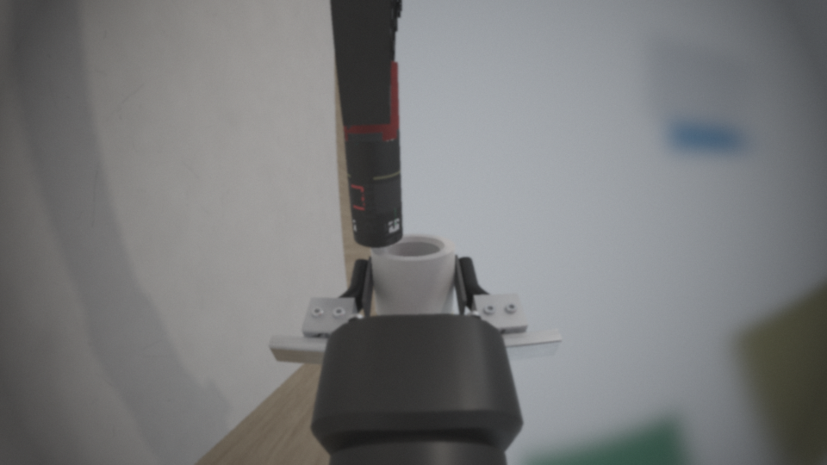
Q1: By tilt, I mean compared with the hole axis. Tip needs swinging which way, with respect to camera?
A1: Toward the camera.
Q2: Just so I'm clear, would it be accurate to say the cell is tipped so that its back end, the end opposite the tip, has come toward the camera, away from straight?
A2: Yes
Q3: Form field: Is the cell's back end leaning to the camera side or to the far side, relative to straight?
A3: The back end leans 12° to the camera side.
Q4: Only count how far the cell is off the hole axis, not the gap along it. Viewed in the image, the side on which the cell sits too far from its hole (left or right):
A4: Left
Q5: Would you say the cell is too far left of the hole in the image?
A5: Yes
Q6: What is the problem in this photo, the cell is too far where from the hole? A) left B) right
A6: A
